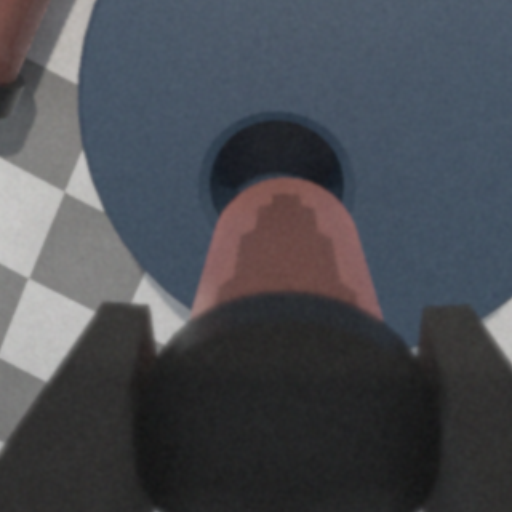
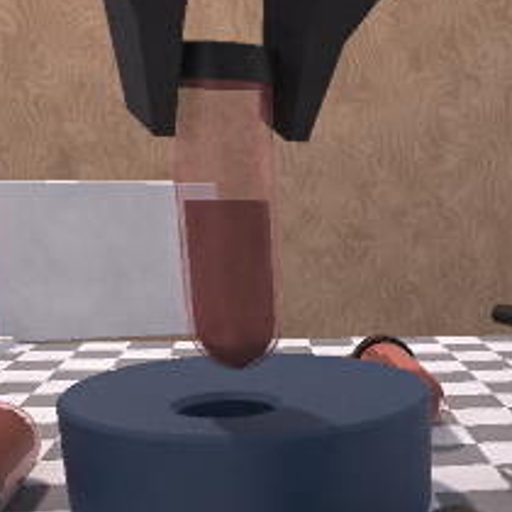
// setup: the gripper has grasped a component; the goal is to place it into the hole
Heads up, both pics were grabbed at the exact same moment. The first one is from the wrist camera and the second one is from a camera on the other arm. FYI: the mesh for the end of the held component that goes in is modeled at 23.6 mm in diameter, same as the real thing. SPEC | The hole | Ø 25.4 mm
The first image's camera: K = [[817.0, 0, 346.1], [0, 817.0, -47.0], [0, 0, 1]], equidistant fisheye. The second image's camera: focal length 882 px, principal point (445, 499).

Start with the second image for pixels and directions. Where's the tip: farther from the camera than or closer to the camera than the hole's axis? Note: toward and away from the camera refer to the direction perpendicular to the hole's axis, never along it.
closer

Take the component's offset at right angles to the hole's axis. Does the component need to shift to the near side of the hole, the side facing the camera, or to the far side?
far

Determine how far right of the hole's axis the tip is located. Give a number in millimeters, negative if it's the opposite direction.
+3.4
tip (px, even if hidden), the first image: (285, 229)
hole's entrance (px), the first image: (276, 188)
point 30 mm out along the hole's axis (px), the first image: (274, 237)
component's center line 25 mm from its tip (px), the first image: (285, 278)
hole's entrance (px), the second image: (226, 403)
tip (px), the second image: (237, 367)
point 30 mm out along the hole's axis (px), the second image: (218, 287)
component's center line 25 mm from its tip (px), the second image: (231, 267)
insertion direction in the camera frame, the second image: [-0.02, 0.94, 0.35]
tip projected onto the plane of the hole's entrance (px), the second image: (240, 406)
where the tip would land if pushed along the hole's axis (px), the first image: (285, 213)

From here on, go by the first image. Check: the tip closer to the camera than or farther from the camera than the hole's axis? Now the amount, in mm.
4.8 mm farther

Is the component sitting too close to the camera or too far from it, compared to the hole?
Too far
